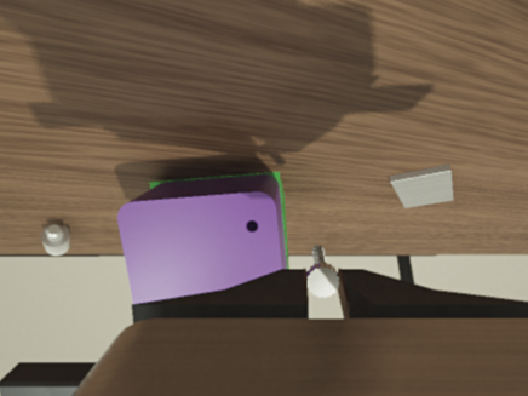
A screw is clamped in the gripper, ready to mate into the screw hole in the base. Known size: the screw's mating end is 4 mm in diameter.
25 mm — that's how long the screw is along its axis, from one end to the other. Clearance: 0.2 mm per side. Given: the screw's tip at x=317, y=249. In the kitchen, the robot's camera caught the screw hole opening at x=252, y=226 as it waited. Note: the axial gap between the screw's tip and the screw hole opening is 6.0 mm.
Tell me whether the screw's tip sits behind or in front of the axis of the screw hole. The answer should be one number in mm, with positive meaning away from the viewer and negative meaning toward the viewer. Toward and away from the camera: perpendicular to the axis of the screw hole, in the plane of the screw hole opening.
4.9
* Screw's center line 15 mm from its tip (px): x=320, y=267
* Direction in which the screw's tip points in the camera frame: [0.00, -0.20, 0.98]
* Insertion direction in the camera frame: [0.00, -0.20, 0.98]
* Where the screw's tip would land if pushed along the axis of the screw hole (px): x=316, y=243
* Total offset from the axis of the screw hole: 24.8 mm
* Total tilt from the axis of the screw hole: 0°
